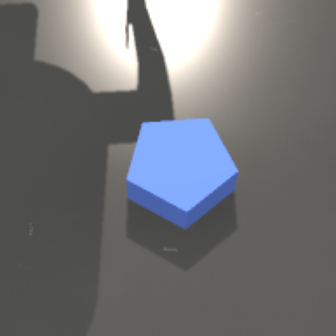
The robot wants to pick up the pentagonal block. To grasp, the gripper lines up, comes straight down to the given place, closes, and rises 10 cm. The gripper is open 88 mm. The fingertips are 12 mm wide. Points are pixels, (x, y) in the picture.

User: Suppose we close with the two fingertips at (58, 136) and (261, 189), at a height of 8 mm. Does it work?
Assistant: Yes.
